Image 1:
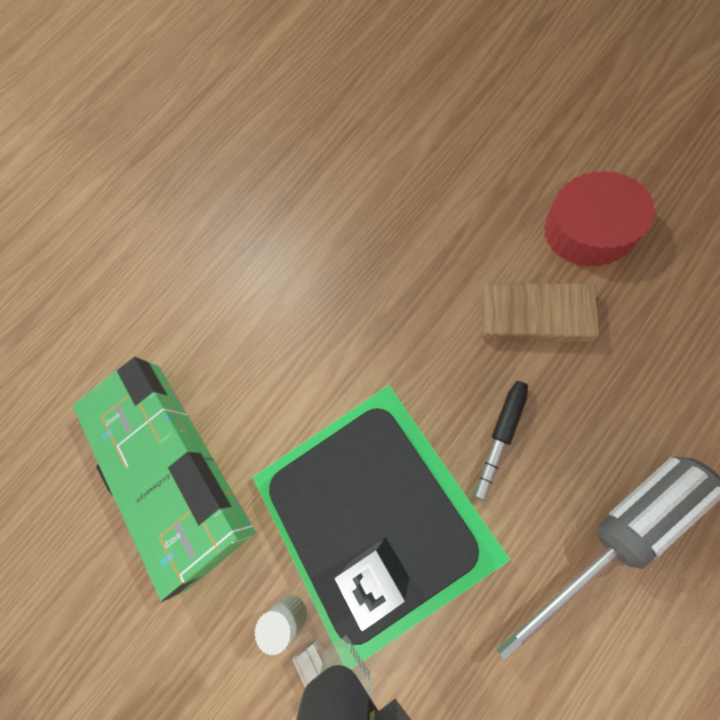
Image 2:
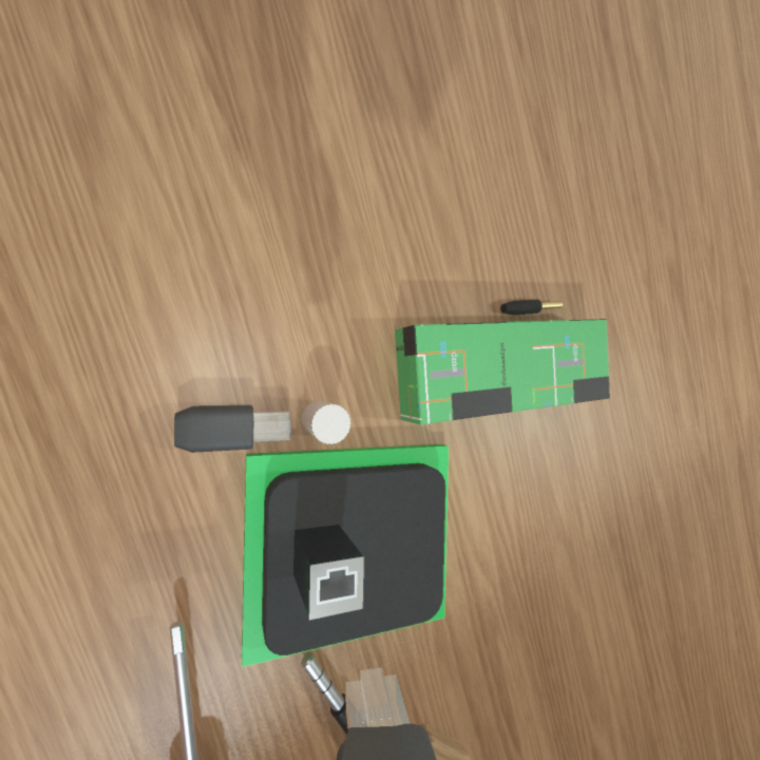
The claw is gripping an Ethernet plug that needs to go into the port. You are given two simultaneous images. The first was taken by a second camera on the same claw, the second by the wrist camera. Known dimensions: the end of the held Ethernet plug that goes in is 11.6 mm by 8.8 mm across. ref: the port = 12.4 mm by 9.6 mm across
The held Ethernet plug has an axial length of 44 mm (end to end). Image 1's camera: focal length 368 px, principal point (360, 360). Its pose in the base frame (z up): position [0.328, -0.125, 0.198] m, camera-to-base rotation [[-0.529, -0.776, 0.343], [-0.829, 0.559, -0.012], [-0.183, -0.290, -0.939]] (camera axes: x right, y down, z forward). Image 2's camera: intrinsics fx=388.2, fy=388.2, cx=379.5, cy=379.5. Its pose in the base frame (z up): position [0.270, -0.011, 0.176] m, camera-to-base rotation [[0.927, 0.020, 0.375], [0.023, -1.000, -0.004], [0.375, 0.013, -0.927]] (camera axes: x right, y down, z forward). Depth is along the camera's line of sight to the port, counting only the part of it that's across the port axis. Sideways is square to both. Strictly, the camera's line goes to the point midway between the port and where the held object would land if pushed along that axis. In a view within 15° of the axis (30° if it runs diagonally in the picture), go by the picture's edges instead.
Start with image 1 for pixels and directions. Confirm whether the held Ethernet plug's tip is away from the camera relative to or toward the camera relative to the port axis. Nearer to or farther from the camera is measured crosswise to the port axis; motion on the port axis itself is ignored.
Away
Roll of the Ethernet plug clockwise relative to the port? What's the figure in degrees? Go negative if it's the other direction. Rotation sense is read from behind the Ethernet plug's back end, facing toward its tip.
-2.4
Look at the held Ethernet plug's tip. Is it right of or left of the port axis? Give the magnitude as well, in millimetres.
Right, 4.1 mm
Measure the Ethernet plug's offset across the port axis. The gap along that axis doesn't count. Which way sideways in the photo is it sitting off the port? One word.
right
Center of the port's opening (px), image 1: (369, 589)
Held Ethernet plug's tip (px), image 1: (349, 664)
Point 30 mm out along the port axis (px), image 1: (352, 620)
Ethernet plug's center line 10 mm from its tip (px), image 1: (346, 695)
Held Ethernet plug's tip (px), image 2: (371, 691)
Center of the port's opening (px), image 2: (337, 587)
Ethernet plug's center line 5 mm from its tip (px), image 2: (374, 710)
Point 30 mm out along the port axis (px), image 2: (367, 644)
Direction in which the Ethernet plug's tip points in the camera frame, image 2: [-0.18, -0.05, 0.98]
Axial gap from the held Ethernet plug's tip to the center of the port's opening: 45.2 mm
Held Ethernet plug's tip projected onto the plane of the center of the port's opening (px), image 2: (323, 589)
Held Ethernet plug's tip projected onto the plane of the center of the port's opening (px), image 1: (375, 603)
